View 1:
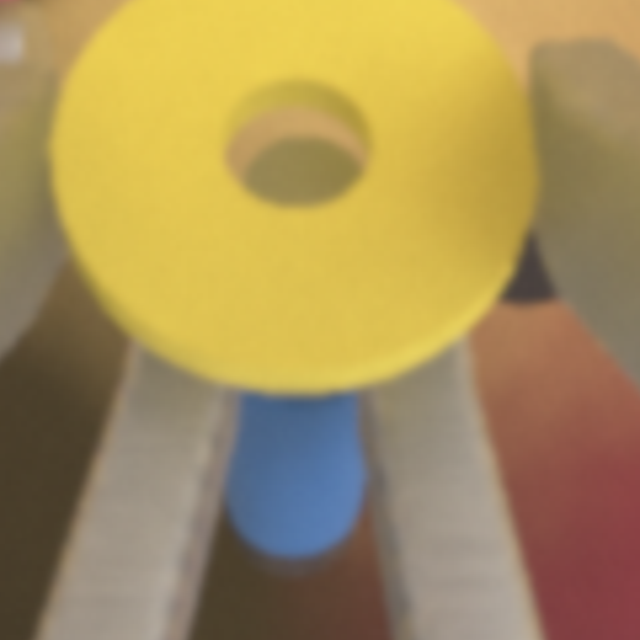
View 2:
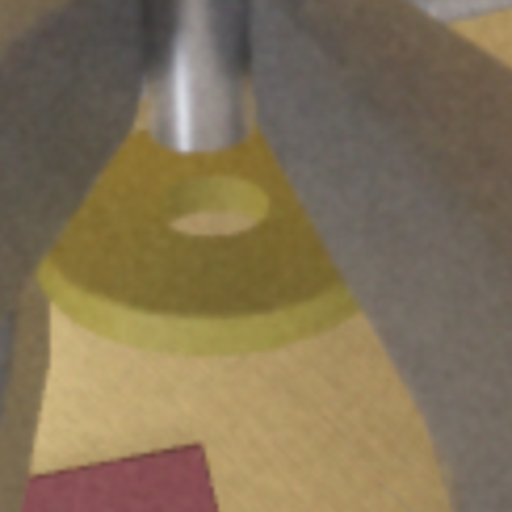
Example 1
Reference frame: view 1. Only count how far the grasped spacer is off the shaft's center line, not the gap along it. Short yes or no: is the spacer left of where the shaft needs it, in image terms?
Yes

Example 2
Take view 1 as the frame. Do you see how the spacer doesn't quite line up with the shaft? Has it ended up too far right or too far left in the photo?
It's ended up too far left.

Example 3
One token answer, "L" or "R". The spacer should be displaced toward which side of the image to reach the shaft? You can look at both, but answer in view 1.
R

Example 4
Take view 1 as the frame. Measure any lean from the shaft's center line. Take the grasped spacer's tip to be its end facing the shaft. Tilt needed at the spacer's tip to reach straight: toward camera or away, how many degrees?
Away, 2°

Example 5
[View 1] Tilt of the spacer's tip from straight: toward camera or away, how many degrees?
Toward, 2°

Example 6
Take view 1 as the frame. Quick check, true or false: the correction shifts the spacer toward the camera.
False

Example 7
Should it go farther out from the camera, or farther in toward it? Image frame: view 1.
Farther out from the camera, 2 mm.

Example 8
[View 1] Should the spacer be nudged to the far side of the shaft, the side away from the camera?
Yes
